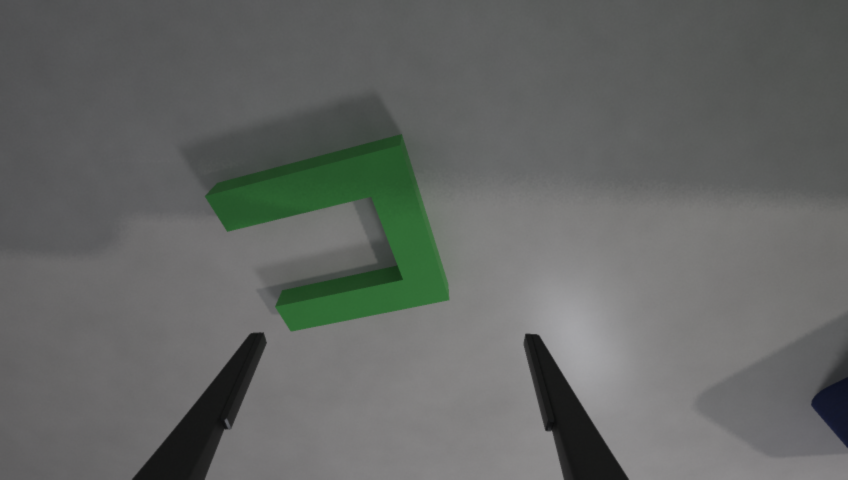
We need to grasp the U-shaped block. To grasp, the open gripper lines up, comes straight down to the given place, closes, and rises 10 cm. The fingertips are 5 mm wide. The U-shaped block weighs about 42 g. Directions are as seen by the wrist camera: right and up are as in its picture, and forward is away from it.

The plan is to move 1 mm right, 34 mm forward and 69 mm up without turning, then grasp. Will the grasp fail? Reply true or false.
true

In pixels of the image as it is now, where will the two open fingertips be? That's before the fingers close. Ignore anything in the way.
[303, 138] and [506, 139]

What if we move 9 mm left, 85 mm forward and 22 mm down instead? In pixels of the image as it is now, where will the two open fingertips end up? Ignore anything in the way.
[311, 341] and [465, 342]

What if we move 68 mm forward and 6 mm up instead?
[321, 290] and [489, 290]
